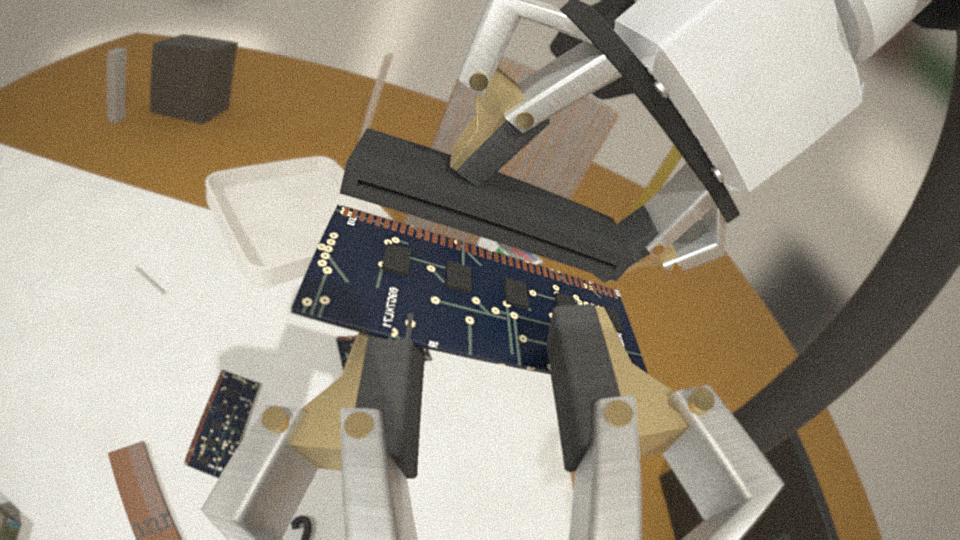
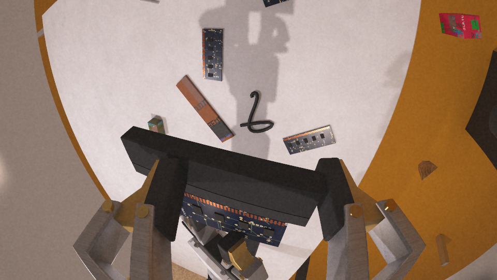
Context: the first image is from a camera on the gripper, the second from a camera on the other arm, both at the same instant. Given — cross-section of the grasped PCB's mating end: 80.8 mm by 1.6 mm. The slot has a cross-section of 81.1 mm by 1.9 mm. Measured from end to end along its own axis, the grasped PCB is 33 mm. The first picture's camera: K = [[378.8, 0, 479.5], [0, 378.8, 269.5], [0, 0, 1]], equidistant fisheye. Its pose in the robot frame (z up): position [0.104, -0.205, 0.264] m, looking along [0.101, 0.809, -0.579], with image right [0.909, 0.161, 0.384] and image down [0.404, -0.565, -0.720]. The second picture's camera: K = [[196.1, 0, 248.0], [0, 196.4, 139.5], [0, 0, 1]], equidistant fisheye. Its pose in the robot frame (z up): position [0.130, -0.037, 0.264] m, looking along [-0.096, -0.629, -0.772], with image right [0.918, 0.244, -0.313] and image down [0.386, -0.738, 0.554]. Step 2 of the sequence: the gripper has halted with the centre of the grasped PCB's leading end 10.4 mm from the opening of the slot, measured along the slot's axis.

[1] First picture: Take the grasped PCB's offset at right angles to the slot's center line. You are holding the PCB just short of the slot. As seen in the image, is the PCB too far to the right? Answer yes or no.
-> No

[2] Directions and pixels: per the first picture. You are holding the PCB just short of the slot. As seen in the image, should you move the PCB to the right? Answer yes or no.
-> Yes

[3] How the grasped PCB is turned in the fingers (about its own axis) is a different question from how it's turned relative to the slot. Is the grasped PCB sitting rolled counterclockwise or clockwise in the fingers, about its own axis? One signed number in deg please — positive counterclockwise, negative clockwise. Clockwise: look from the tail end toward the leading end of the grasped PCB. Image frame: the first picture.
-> -25

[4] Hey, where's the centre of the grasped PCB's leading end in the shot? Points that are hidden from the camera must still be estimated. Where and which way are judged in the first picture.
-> (493, 253)

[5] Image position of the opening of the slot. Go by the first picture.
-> (501, 227)

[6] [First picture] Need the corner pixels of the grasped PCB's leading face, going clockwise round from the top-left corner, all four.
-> (344, 205), (613, 288), (610, 292), (343, 210)

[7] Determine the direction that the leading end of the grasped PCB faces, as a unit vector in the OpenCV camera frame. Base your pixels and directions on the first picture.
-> [-0.03, -0.67, 0.74]

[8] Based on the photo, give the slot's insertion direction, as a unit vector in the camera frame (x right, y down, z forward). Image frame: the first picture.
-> [-0.03, -0.67, 0.74]

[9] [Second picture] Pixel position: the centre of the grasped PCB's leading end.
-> (210, 199)

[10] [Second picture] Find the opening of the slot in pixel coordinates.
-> (210, 191)

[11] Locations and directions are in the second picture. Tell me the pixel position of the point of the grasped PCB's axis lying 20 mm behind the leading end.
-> (214, 218)

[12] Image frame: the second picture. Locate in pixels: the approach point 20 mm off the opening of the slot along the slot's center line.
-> (215, 212)

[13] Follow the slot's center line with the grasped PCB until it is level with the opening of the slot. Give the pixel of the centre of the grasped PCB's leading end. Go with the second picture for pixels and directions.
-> (207, 187)

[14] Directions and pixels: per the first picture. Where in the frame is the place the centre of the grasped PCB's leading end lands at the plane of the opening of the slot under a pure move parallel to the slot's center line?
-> (491, 228)

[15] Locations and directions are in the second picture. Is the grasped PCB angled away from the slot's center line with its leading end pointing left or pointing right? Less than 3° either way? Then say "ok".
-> ok
